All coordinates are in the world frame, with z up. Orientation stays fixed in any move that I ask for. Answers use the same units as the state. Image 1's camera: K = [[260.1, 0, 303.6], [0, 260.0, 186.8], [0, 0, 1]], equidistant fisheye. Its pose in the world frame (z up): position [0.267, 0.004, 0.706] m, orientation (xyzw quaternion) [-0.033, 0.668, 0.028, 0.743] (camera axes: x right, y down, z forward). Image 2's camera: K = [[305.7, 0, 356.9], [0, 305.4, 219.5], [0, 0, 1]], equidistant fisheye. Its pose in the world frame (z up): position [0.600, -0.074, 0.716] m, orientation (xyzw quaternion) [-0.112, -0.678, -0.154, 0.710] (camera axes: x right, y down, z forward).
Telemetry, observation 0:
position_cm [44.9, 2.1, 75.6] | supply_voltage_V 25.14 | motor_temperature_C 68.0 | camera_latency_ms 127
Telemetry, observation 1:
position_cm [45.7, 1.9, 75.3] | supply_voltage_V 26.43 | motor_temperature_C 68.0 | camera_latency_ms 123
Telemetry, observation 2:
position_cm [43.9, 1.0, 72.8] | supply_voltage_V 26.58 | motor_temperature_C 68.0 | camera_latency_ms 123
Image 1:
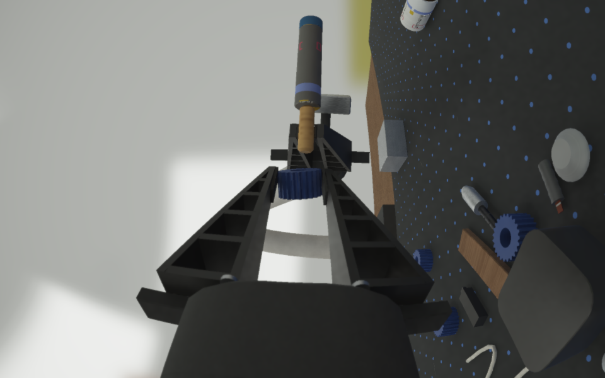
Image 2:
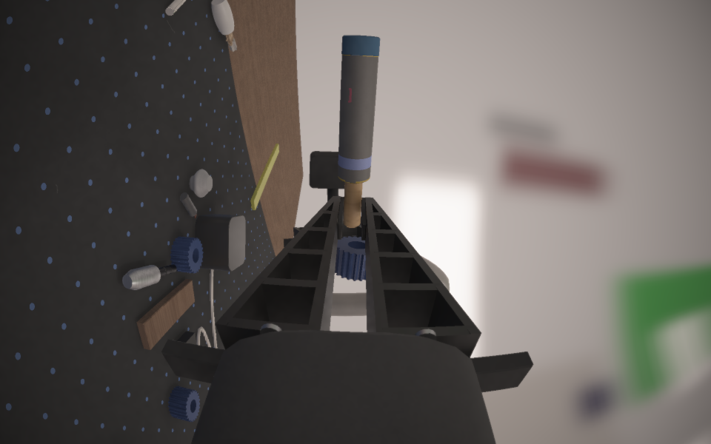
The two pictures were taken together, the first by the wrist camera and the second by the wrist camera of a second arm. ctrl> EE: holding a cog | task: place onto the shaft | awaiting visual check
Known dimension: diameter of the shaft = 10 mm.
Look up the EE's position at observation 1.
[45.7, 1.9, 75.3]
